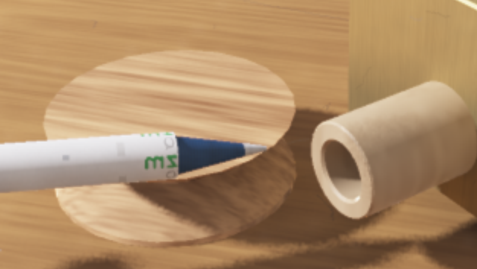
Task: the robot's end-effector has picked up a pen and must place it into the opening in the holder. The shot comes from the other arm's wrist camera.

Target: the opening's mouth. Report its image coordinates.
(340, 171)
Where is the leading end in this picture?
(266, 148)
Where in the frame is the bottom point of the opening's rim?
(352, 200)
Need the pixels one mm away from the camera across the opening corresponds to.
2.5
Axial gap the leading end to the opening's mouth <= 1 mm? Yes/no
No
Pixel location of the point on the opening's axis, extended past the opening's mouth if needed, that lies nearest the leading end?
(308, 184)
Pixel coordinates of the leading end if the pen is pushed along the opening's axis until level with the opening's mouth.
(298, 136)
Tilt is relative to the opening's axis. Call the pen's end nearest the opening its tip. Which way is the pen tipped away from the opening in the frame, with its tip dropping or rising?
dropping
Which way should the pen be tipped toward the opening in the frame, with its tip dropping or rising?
rising
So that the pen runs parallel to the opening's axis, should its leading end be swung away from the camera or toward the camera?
Away
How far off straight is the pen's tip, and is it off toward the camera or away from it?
12.5°, toward the camera
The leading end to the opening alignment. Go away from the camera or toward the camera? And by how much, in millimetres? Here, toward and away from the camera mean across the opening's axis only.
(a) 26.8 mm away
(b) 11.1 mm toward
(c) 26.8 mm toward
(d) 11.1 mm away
b
